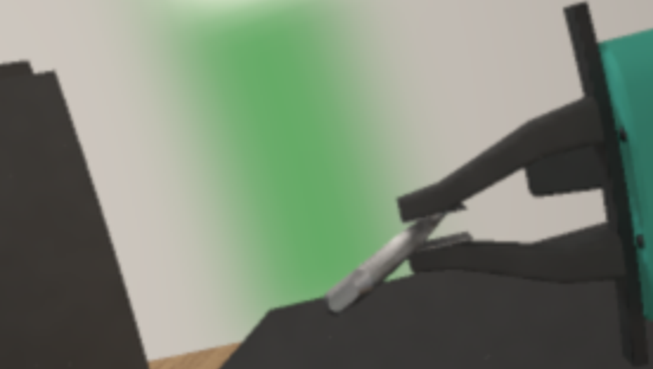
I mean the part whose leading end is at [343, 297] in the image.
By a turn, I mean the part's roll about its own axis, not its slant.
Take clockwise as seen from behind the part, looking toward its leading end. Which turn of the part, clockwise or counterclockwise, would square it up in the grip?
counterclockwise
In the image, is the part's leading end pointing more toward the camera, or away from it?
toward
